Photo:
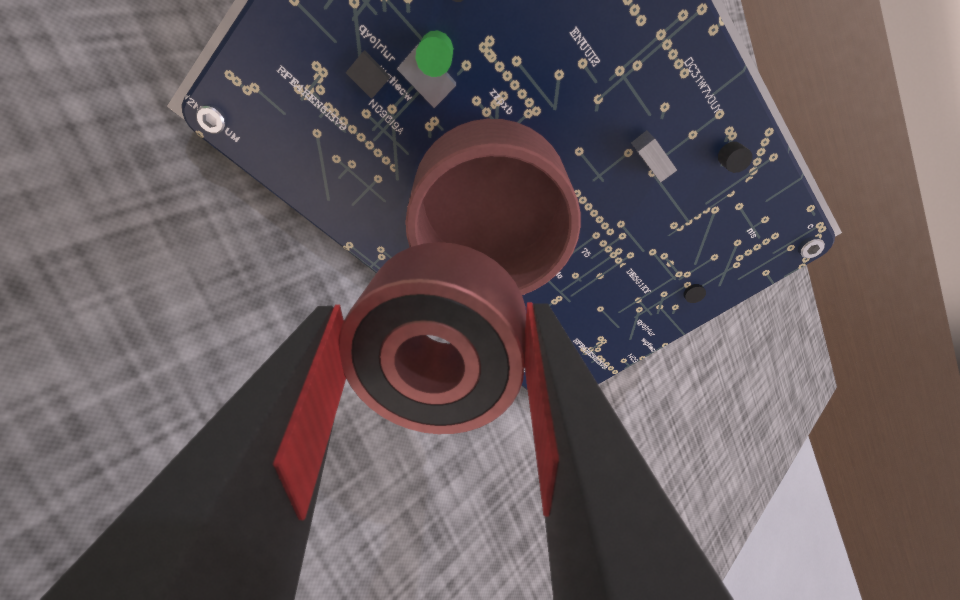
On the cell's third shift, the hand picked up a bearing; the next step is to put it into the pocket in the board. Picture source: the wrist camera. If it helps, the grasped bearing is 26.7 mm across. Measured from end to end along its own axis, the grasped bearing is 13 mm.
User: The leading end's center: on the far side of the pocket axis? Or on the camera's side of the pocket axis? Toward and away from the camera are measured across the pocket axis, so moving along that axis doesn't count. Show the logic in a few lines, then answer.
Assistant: Leading end at (445, 317), pocket at (493, 231)
Gap along the axis ≈ 14.2 mm
Pushed straight in, it lands at (449, 270)
Its miss has a component of 39.3 px away from the camera
Scale that way ≈ 4.66 px/mm
Offset = 39.3 / 4.66 = 8.4 mm
Answer: far side

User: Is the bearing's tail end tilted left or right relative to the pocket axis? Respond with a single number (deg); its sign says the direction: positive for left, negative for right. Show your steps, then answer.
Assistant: Leading end at (445, 317)
10 mm back along its center line: (434, 352)
If it were straight, that would be at (442, 360)
The difference has a component of 8.5 px left
At about 6.77 px/mm, that's 8.5 / 6.77 = 1.3 mm
Its tail end leans asin(1.3 / 10) = 7° that way, so its leading end points right
Answer: 7

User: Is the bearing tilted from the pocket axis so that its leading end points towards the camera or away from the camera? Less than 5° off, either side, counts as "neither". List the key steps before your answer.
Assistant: Leading end at (445, 317)
10 mm back along its center line: (434, 352)
If it were straight, that would be at (442, 360)
The difference has a component of 7.1 px towards the camera
At about 4.92 px/mm, that's 7.1 / 4.92 = 1.4 mm
Its tail end leans asin(1.4 / 10) = 8° that way, so its leading end points away from the camera
Answer: away
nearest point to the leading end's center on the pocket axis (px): (496, 275)
